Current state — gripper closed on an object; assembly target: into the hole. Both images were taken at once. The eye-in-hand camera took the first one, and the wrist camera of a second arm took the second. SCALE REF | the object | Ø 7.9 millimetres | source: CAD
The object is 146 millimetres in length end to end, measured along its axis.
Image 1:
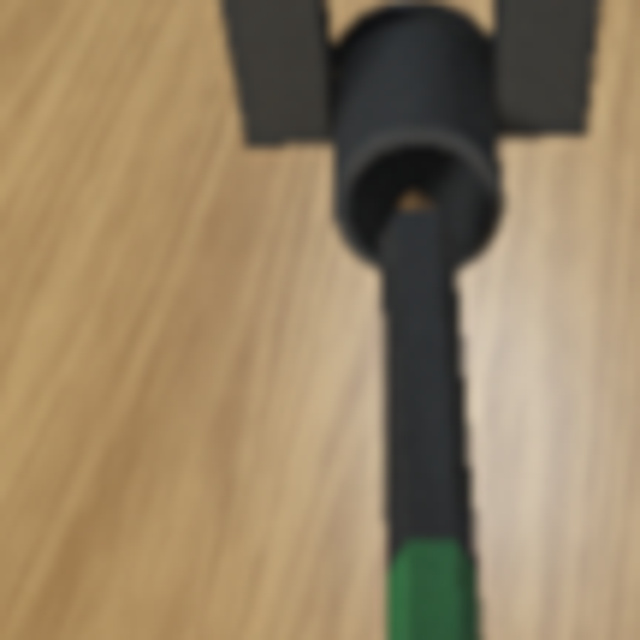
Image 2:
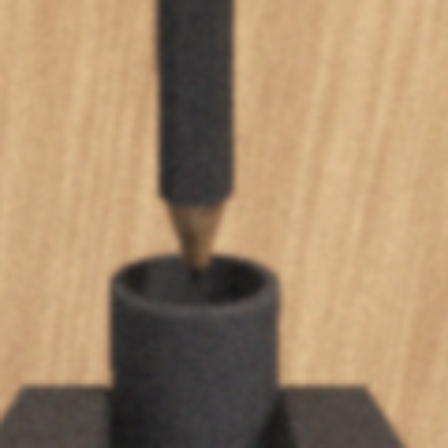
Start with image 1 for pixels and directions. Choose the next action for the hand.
It's lined up and straight, so slide it straight in.
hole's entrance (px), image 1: (418,207)
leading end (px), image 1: (416,191)
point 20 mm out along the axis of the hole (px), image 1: (422,312)
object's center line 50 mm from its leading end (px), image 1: (428,483)
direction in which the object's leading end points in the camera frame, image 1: [-0.03, -0.61, 0.79]
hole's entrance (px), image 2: (194,279)
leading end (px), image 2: (196,285)
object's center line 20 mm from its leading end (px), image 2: (195,98)
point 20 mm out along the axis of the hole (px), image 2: (194,95)
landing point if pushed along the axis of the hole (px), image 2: (196,286)
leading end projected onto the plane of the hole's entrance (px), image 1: (416,190)
